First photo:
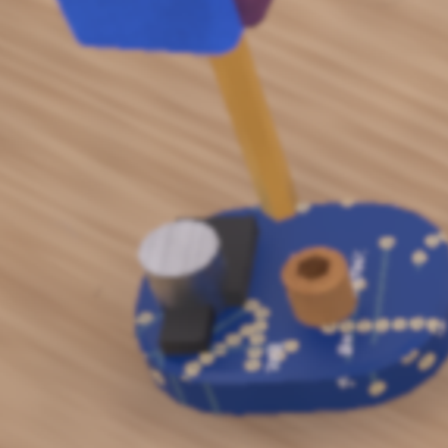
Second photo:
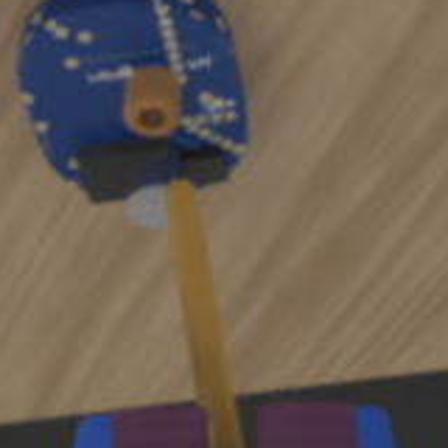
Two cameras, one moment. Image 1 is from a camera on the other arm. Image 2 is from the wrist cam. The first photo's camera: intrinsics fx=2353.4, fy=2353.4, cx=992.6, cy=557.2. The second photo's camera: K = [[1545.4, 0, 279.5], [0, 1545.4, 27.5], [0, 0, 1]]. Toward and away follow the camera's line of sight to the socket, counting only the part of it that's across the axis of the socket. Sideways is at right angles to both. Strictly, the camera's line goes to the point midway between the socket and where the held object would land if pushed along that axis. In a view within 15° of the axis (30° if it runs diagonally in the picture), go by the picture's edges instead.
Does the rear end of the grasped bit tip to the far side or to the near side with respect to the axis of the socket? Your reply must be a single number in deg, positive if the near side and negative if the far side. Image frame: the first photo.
8
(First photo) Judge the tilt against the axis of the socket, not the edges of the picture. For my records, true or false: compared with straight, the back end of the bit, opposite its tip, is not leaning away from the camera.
True
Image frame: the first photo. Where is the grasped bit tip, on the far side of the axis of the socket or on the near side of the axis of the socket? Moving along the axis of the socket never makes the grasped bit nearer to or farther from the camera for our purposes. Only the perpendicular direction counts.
Near side
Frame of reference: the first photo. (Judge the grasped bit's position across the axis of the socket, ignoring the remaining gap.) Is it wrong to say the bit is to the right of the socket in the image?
Yes
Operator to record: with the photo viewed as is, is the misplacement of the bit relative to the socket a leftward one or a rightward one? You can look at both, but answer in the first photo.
Leftward
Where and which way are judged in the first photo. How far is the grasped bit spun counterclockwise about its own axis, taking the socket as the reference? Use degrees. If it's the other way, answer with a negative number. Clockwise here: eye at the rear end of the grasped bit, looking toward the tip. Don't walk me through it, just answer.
-9
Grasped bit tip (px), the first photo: (281,207)
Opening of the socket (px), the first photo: (313,267)
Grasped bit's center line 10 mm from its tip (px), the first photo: (258,139)
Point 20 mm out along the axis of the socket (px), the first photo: (264,115)
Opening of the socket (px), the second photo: (152,118)
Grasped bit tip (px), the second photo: (179,189)
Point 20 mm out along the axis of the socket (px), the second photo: (148,255)
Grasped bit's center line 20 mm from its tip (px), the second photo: (203,330)
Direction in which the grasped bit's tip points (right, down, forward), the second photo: [-0.17, -0.61, 0.78]
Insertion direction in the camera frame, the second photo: [-0.04, -0.66, 0.75]
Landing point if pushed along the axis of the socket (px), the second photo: (180,115)
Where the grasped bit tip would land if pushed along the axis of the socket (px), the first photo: (308,290)
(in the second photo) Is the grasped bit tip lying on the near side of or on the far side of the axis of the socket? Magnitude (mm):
0.6 mm to the near side
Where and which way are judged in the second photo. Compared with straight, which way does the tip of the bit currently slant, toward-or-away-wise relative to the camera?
Away from the camera
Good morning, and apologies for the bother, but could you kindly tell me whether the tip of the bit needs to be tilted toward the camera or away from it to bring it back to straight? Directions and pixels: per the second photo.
Toward
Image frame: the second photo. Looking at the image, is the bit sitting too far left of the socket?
No
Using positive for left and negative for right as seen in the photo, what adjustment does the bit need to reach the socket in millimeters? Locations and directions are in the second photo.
+3.1 mm
